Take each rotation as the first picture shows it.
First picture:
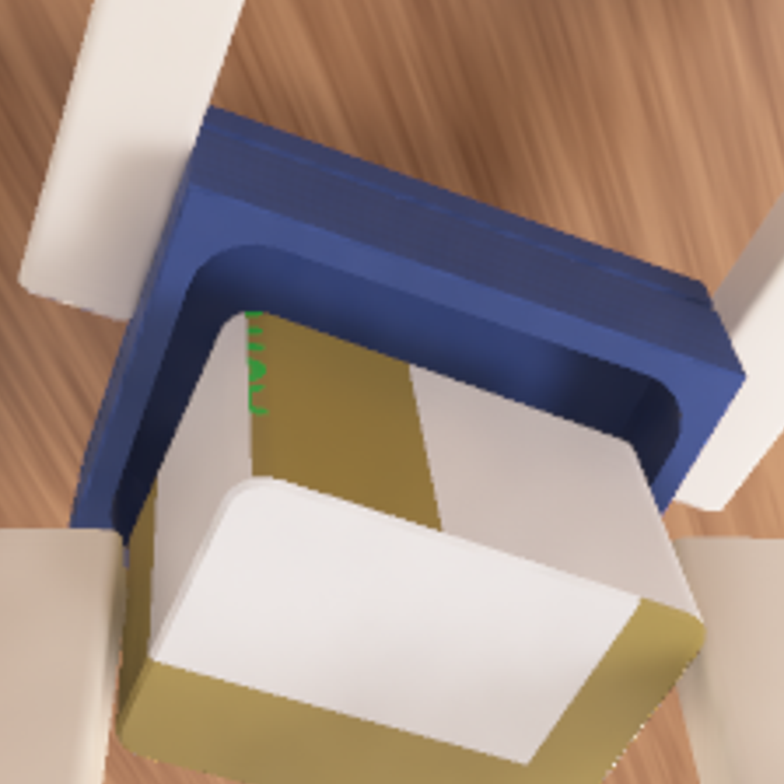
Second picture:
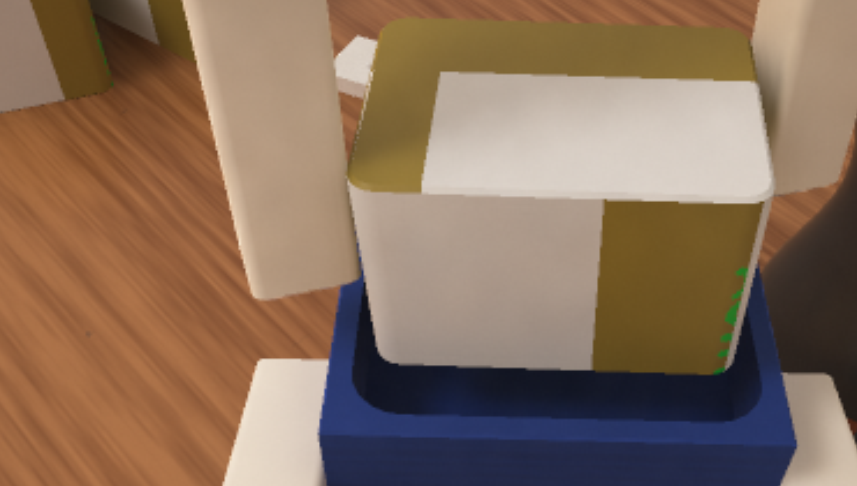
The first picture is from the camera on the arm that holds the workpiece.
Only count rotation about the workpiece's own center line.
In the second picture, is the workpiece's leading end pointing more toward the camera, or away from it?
away
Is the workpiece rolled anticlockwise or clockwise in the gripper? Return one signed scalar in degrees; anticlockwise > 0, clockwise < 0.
-22
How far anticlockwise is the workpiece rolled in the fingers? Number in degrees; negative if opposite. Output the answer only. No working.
-22
